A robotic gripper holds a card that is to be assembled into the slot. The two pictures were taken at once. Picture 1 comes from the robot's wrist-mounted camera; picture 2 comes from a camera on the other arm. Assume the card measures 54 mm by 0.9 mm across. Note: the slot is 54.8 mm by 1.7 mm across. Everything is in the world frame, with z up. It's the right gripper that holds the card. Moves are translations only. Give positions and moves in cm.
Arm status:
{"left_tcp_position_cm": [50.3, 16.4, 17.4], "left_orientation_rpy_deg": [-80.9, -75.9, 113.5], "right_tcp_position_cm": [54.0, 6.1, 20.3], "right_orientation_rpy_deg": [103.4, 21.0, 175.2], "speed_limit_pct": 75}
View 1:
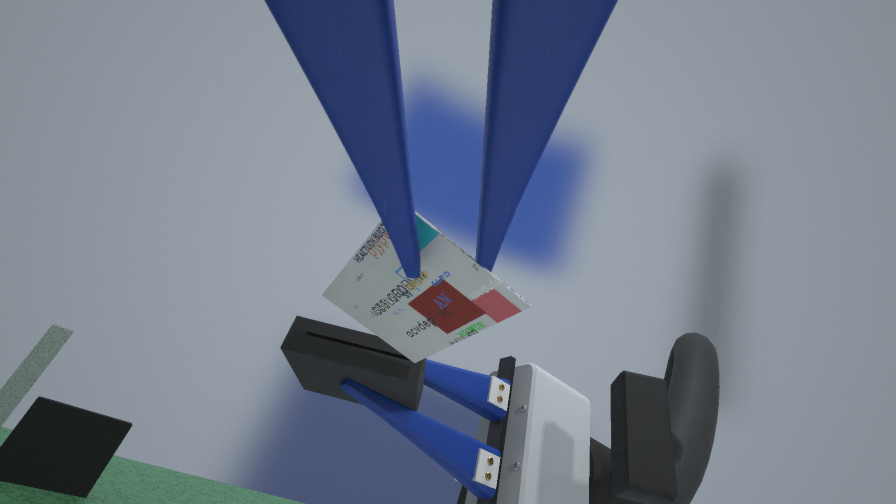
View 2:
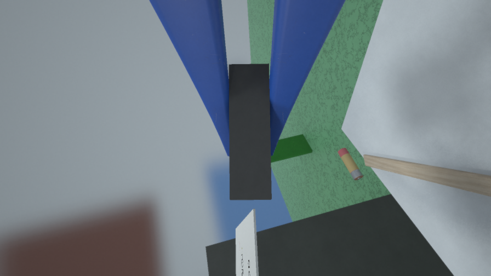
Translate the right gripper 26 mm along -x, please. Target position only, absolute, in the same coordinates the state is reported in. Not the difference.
[51.4, 6.1, 20.3]
